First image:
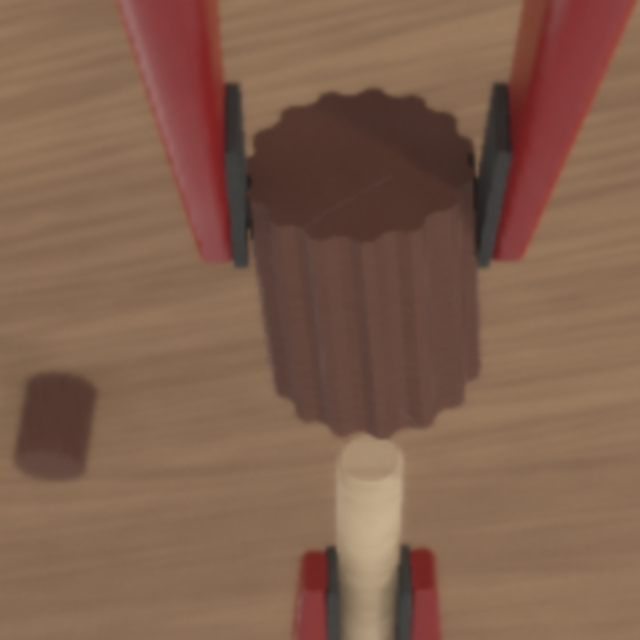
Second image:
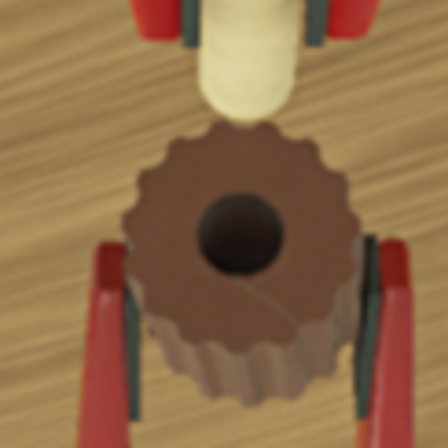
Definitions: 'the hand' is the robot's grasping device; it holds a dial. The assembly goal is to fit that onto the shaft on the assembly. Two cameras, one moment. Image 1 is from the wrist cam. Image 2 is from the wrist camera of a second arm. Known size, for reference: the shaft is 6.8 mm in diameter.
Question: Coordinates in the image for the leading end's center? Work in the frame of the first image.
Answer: (375, 358)
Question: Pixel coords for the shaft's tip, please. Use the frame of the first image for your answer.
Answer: (370, 458)
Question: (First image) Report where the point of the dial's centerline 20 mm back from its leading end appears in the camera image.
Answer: (361, 195)
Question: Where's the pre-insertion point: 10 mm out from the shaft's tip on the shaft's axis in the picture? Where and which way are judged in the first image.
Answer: (371, 400)
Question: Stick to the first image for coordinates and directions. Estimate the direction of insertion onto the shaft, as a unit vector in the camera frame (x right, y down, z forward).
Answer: [-0.02, 0.63, 0.77]
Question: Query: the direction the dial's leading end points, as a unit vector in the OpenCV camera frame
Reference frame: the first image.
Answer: [0.05, 0.71, 0.70]
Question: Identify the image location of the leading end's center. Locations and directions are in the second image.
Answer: (240, 234)
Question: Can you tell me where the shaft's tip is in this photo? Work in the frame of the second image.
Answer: (246, 78)
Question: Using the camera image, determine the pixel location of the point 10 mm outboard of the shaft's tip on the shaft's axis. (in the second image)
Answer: (244, 132)
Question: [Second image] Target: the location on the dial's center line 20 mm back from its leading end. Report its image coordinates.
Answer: (252, 290)
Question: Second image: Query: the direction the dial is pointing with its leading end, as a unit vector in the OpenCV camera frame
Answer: [-0.07, -0.31, -0.95]
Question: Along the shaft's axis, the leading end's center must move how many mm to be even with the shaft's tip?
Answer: 21.9 mm
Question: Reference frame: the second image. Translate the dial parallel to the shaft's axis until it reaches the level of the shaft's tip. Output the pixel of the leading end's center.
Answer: (245, 127)
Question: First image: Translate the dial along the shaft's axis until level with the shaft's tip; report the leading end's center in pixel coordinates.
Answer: (372, 490)
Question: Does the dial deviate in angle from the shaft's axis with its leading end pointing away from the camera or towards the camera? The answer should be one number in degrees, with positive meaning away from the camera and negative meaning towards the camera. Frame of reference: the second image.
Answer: -6.5
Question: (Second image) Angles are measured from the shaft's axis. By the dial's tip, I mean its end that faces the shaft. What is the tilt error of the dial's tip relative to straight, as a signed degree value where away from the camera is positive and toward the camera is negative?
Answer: -6.5°
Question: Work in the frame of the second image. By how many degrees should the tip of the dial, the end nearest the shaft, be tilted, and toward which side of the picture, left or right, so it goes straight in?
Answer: 3.6° to the right
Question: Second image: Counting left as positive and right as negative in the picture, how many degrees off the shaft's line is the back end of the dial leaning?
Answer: -3.6°
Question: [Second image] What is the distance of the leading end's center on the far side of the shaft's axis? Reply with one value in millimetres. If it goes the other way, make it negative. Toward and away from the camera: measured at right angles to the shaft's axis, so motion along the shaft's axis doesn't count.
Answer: -3.8
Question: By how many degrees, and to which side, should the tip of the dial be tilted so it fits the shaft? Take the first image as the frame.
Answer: 4.3° to the left
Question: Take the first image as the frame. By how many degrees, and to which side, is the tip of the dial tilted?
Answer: 4.3° to the right
